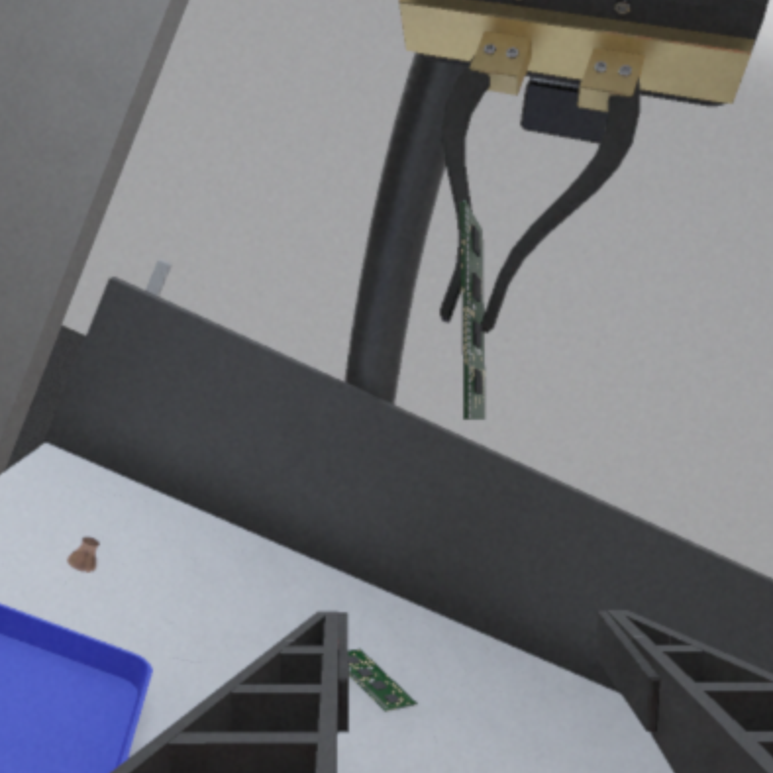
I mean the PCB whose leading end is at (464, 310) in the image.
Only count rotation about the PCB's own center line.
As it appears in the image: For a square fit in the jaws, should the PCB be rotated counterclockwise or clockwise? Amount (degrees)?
clockwise, 17 degrees
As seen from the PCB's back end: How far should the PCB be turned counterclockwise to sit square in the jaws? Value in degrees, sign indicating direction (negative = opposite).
17
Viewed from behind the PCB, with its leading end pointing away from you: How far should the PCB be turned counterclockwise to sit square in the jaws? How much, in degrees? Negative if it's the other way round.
17
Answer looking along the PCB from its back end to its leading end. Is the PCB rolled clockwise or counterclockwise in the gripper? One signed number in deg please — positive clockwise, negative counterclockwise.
17
